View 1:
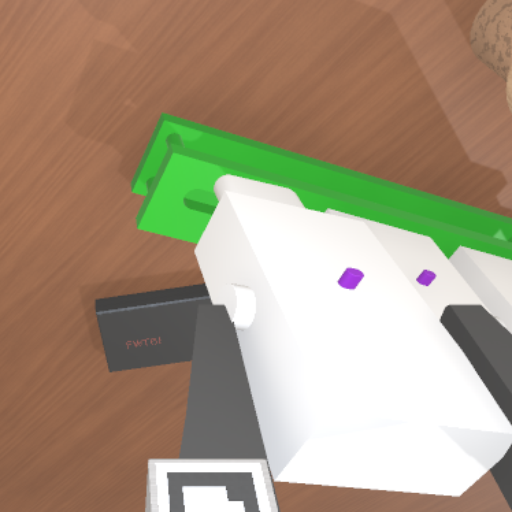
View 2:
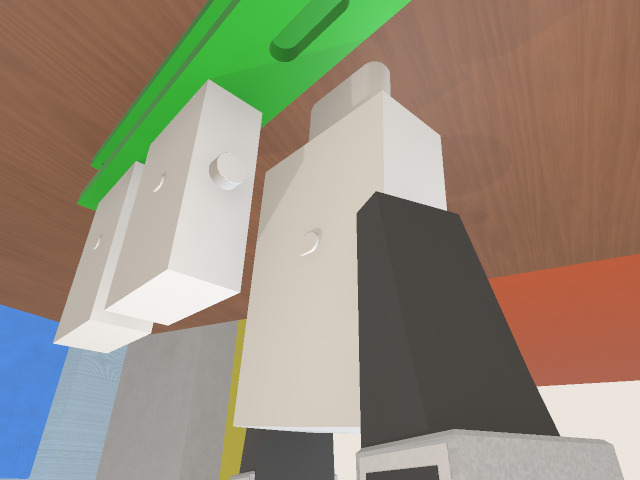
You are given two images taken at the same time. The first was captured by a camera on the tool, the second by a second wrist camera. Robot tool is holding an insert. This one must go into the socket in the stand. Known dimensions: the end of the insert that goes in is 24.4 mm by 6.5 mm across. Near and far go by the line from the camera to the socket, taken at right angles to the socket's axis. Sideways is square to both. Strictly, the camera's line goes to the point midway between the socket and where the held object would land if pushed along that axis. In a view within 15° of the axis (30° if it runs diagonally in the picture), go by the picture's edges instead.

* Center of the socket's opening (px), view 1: [223, 206]
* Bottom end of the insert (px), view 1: [254, 191]
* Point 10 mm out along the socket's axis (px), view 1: [231, 227]
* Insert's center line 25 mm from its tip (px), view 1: [287, 251]
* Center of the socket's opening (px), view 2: [306, 26]
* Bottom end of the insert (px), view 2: [348, 91]
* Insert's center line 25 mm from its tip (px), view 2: [345, 176]
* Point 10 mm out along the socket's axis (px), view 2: [305, 54]
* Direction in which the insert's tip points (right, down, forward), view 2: [0.05, -0.90, 0.44]
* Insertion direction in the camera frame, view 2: [0.02, -0.88, 0.48]
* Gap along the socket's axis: 11.2 mm
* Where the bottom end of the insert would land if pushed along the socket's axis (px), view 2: [347, 60]
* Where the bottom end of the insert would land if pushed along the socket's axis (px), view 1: [244, 168]

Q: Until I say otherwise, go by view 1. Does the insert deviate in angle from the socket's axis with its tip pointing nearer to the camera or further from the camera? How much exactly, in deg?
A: 2 degrees nearer

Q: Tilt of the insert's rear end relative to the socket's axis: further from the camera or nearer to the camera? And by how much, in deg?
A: 2 degrees further

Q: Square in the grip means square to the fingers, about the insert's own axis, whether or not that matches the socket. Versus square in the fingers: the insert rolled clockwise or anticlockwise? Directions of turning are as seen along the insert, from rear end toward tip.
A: Clockwise

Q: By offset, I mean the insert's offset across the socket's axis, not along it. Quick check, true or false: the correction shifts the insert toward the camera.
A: False

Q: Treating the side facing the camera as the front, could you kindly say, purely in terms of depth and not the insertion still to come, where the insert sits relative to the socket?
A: In front of it

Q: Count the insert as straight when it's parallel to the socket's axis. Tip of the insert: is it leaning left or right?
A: Left.

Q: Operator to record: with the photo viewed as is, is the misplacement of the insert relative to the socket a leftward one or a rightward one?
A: Rightward

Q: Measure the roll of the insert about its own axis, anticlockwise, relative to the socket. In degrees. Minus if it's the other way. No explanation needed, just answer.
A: 1
